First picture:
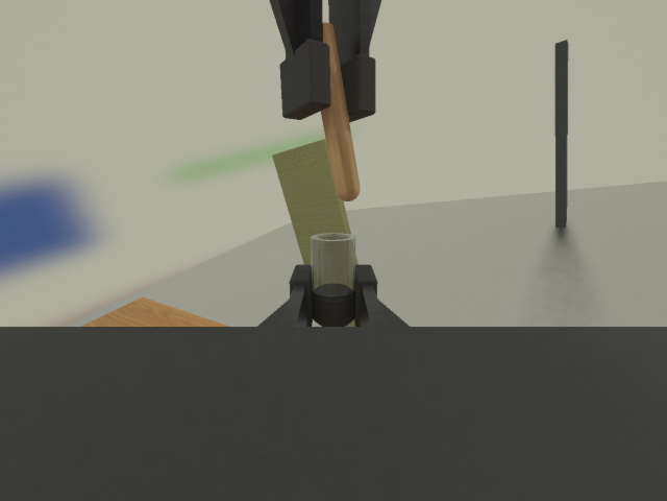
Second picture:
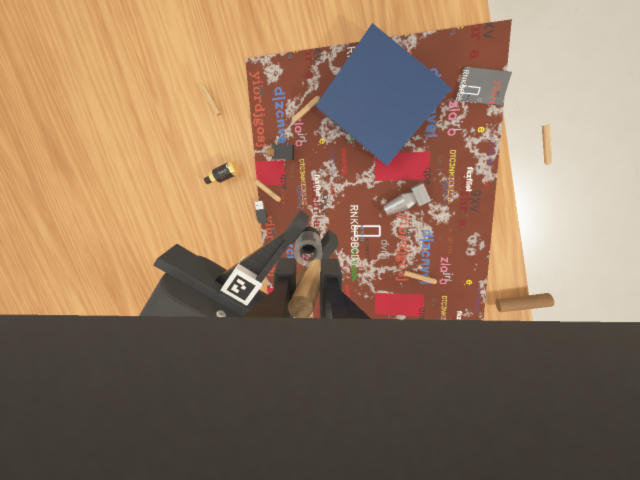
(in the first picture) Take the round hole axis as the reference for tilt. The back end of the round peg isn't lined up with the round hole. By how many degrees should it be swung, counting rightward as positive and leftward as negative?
+10.6°
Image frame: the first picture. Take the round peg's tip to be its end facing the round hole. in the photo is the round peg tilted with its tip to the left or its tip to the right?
right
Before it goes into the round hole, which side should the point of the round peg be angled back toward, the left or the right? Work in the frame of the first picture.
It should be angled back toward the left.
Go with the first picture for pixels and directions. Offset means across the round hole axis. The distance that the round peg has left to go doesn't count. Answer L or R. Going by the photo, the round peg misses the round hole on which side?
R
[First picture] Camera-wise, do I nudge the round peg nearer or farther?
nearer
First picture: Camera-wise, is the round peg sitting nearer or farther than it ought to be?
farther
